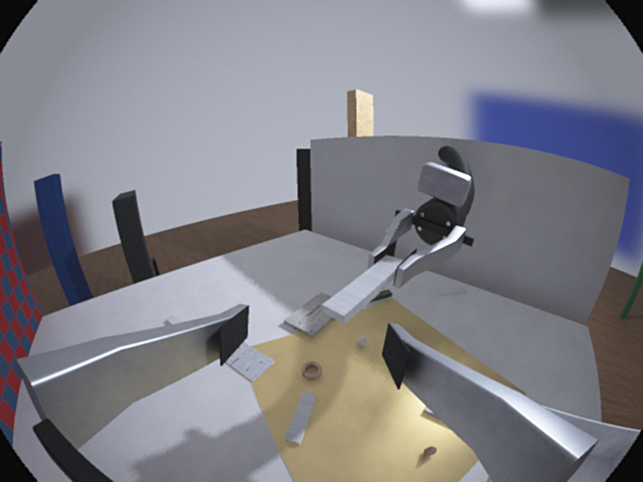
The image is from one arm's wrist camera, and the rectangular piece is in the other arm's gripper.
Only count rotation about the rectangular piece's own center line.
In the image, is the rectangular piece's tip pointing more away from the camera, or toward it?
Toward
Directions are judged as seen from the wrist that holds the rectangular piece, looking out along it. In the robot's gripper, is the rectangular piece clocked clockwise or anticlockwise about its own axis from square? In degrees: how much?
10° clockwise
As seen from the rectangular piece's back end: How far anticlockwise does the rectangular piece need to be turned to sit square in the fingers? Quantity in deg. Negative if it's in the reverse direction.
10
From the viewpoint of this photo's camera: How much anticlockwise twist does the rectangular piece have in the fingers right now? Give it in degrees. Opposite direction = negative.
10
